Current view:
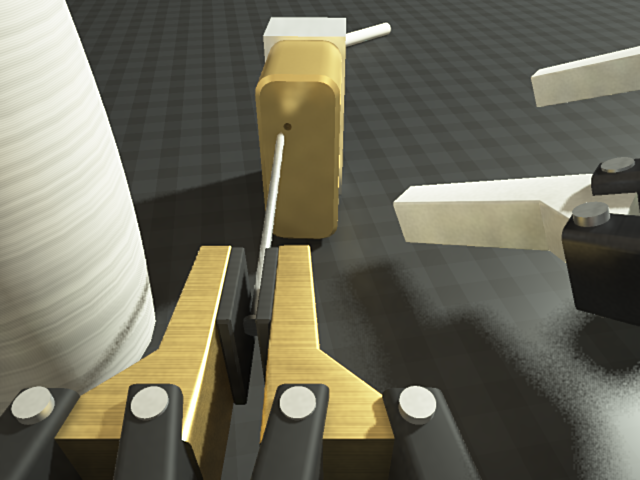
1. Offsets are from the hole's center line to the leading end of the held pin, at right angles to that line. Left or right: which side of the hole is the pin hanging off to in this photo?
left
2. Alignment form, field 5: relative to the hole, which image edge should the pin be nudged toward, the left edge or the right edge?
Right edge
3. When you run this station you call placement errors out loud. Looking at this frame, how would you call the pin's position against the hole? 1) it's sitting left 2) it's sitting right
1
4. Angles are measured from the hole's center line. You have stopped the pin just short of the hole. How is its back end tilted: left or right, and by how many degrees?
Right, 2°
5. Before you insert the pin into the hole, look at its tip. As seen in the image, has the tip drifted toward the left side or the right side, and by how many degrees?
The left side, 2 degrees
